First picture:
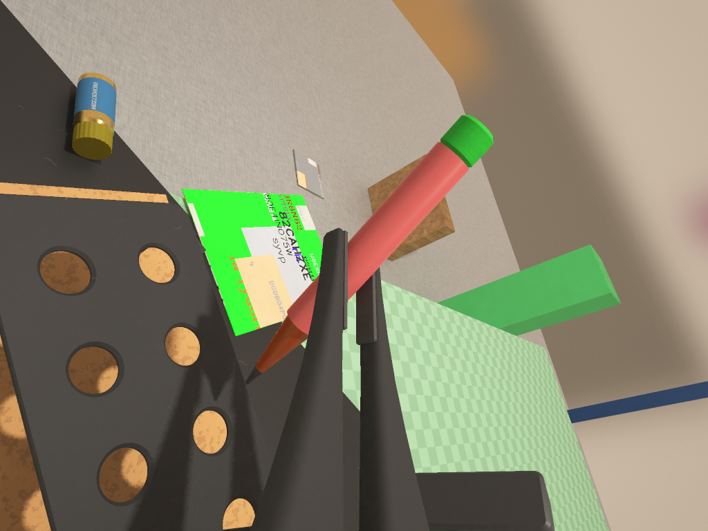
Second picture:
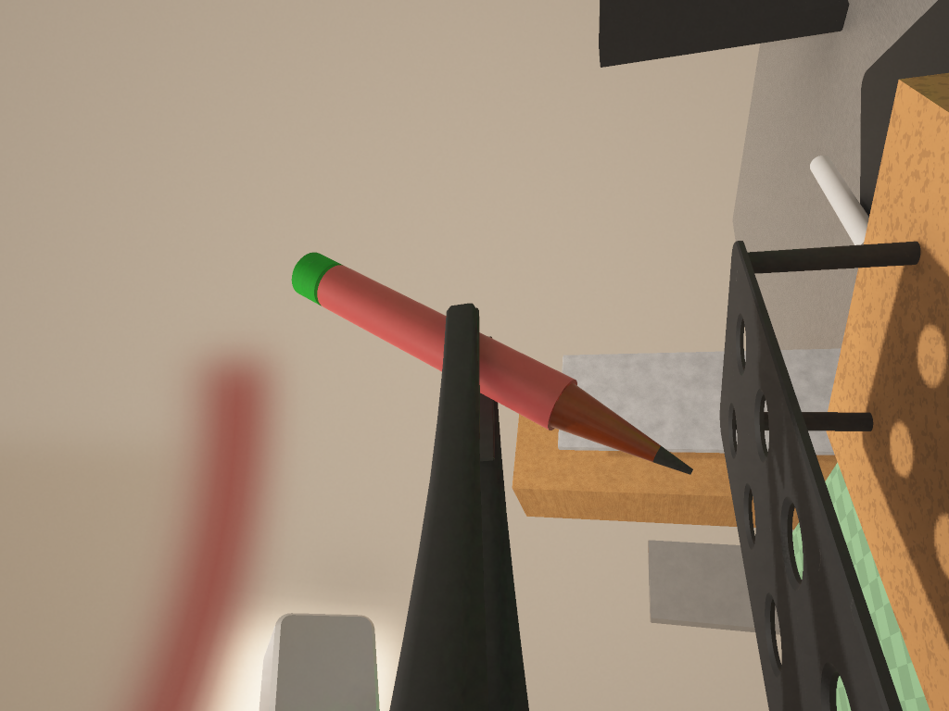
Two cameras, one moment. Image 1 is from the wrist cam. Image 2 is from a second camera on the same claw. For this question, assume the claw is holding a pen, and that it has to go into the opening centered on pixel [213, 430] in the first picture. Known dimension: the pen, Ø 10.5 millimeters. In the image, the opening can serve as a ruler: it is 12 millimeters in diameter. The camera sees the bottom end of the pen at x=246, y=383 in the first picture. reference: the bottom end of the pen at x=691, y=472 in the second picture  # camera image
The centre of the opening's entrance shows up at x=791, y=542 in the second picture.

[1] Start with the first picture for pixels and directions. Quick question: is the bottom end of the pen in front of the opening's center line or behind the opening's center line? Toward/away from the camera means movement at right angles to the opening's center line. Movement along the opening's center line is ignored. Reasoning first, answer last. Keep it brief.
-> The first picture: leading end at x=246, y=383, opening at x=213, y=430
The second picture: leading end at x=691, y=472, opening at x=791, y=542
Let g be the gap along the axis, d the offset away from the first picture's camera, and s the offset downward in the first picture
s ≈ -9.6 mm
In the first picture it looks 11.2 mm out along the axis: 0.6 g + 0.8 d + 0.05 s = 11.2
In the second picture it looks 13.7 mm out along the axis: 0.98 g - 0.17 d - 0.11 s = 13.7
Solving: g = 13.7 mm, d = 4.4 mm
So: Behind
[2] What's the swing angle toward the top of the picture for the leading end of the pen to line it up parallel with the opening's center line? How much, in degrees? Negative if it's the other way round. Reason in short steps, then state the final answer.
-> Leading end at x=246, y=383
50 mm back along its center line: x=363, y=254
If it were straight, that would be at x=390, y=330
The difference has a component of 86.6 px toward the top of the picture
At about 4.04 px/mm, that's 86.6 / 4.04 = 21.4 mm
Its rear end leans asin(21.4 / 50) = 25° that way, so its leading end points toward the bottom of the picture
So: 25
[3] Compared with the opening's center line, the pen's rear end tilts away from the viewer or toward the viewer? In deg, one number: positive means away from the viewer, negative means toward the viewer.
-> 13
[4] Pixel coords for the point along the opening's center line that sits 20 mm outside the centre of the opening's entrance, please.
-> x=259, y=416
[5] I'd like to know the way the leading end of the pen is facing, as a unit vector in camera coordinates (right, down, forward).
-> [-0.66, 0.73, 0.18]
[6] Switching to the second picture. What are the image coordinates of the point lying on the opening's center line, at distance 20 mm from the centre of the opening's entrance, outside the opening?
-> x=654, y=535
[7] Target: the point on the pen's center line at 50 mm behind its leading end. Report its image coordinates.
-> x=453, y=348
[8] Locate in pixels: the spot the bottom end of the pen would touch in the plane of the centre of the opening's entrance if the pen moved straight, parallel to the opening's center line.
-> x=782, y=474
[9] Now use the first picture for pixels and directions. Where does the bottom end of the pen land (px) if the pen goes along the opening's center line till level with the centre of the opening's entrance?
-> x=216, y=394
